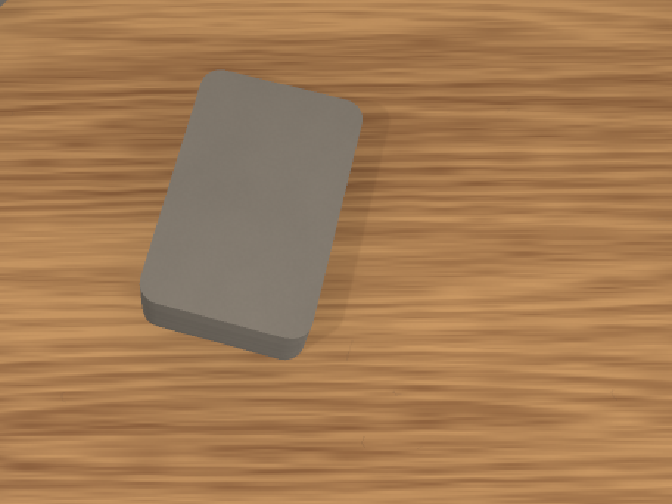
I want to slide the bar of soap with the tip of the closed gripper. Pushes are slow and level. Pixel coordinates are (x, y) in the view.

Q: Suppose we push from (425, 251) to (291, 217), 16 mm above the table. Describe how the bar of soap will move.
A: It slides along with almost no turn.
